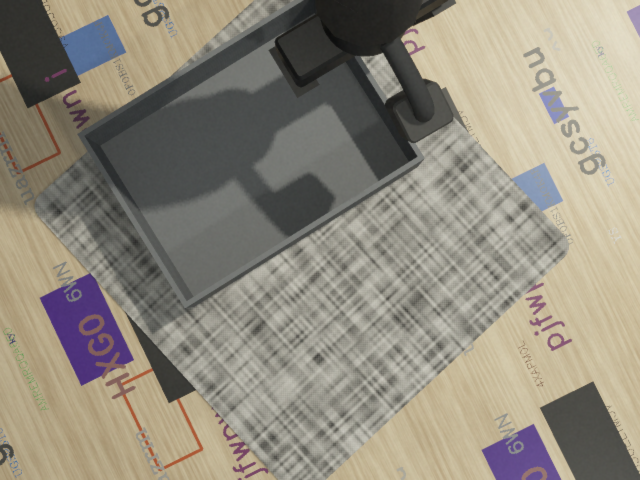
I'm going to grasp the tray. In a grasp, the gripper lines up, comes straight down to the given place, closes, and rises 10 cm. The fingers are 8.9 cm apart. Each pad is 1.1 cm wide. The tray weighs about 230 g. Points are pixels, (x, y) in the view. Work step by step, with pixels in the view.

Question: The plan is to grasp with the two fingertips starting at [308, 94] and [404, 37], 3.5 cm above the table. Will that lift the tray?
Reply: Way in: clear.
The fingers overlap it by 2.1 cm from their tips.
Width at the pads: 0.3 cm
Once gripped, the pads press on it head-on.
Weight: about 230 g
Center of mass: [254, 152], 10.7 cm horizontally from the middle of where it's gripped
The pads can hold that.
Answer: Yes
